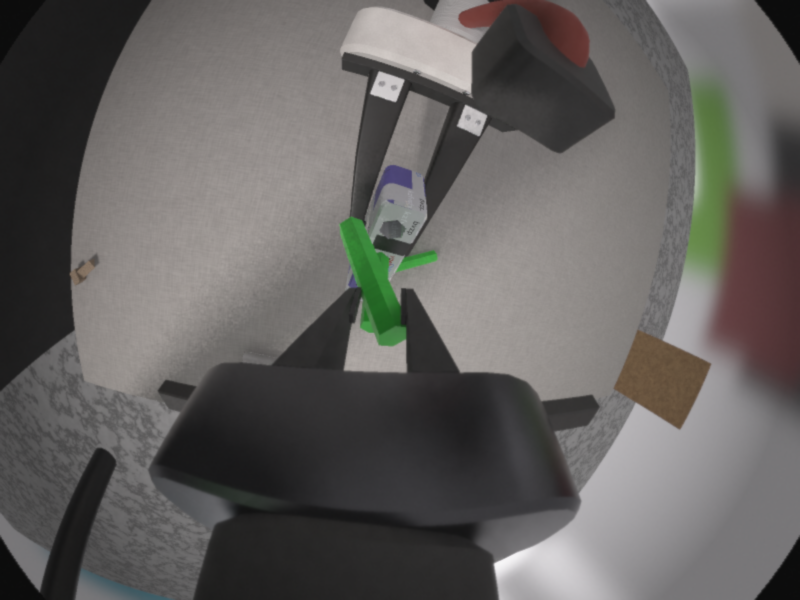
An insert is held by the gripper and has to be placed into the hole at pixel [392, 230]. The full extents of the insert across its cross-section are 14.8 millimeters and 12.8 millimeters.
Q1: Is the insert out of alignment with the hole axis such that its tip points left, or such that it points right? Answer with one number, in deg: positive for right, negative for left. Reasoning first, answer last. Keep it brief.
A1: Tip at (350, 227)
50 mm back along its center line: (375, 289)
If it were straight, that would be at (337, 299)
The difference has a component of 36.7 px right
At about 2.2 px/mm, that's 36.7 / 2.2 = 16.7 mm
Its back end leans asin(16.7 / 50) = 20° that way, so its tip points left
Answer: -20
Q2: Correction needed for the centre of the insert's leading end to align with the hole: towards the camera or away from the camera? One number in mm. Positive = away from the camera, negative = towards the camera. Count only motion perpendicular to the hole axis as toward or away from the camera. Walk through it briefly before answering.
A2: Tip at (350, 227), hole at (392, 230)
Gap along the axis ≈ 2.7 mm
Pushed straight in, it lands at (351, 224)
Its miss has a component of 1.1 px towards the camera
Scale that way ≈ 1.3 px/mm
Offset = 1.1 / 1.3 = 0.8 mm
Answer: 0.8
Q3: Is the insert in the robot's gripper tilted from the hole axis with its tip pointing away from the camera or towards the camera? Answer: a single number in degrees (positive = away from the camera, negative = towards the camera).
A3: 7
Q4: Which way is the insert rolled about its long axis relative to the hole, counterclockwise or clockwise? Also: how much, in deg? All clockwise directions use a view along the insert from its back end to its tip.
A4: 15° counterclockwise
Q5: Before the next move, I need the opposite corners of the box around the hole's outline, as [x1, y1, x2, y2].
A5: [380, 220, 405, 238]
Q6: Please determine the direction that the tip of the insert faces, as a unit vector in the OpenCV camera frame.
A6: [-0.34, -0.73, 0.59]
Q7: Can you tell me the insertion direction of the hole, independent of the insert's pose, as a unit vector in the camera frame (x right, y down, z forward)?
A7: [0.01, -0.82, 0.57]
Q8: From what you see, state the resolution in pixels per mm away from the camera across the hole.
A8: 1.3
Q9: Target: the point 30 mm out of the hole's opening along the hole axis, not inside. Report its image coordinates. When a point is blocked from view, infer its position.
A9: (391, 268)
